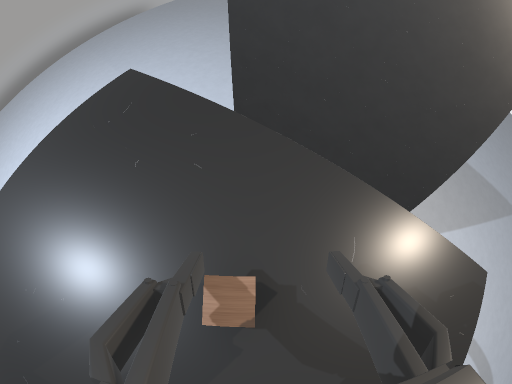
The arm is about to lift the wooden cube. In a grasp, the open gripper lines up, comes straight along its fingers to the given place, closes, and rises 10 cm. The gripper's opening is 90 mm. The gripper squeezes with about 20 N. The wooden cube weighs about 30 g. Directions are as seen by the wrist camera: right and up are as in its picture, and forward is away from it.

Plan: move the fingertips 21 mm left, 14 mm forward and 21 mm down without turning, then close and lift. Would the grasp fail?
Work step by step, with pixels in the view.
Open fingertips: (183, 279) and (294, 281)
Their height above the table: 17 mm
Way in: clear.
The fingers overlap it by 33 mm from their tips.
Width at the pads: 36 mm
Once gripped, the pads press on it head-on.
Weight: about 30 g
Center of mass: (231, 302)
The pads can hold that.
Answer: No.
